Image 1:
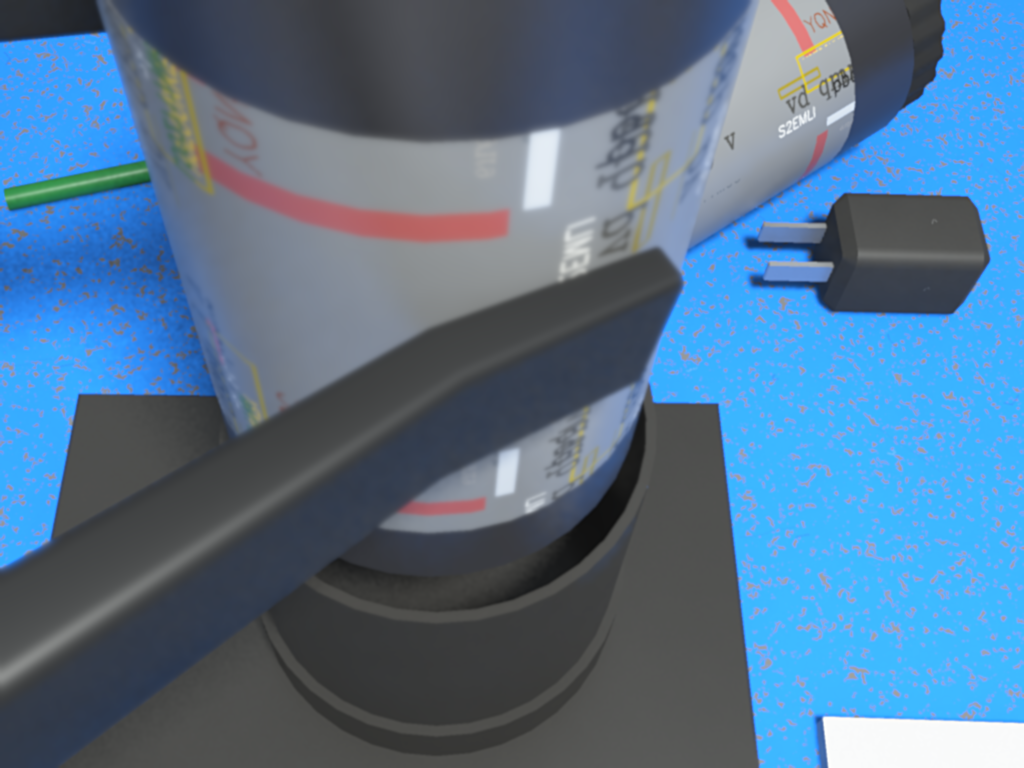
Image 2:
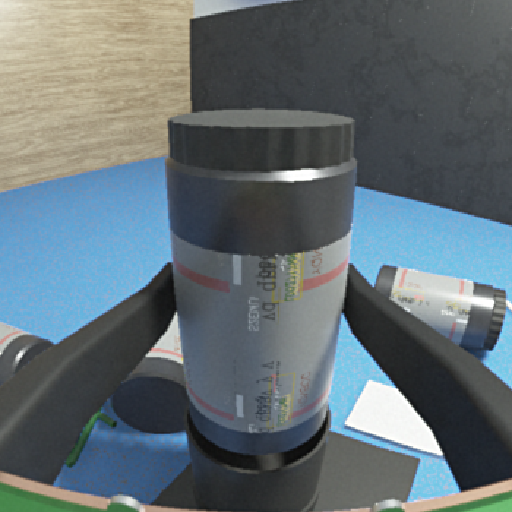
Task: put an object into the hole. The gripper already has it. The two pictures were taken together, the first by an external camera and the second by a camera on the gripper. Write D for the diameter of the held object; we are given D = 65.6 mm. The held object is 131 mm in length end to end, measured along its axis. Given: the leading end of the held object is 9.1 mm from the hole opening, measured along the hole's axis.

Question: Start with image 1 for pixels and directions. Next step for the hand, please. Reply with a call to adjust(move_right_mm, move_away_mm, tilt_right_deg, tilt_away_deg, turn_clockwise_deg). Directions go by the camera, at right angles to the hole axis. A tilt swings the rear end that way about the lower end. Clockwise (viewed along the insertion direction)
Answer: adjust(1.2, 0.7, 0, 0, 0)
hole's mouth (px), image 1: [440, 415]
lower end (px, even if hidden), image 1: [432, 391]
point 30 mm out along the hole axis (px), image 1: [440, 314]
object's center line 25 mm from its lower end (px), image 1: [432, 302]
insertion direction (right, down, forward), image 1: [-0.05, 0.51, 0.86]
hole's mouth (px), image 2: [257, 413]
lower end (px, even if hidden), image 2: [258, 403]
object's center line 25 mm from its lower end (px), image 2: [258, 365]
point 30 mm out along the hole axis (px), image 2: [258, 370]
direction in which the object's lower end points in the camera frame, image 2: [0.00, 0.94, 0.35]
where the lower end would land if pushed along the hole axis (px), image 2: [257, 415]
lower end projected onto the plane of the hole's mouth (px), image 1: [433, 418]
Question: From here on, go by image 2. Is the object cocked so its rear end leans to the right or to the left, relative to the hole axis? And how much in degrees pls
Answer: 0°
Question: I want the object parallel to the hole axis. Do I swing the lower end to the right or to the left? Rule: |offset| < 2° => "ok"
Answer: ok
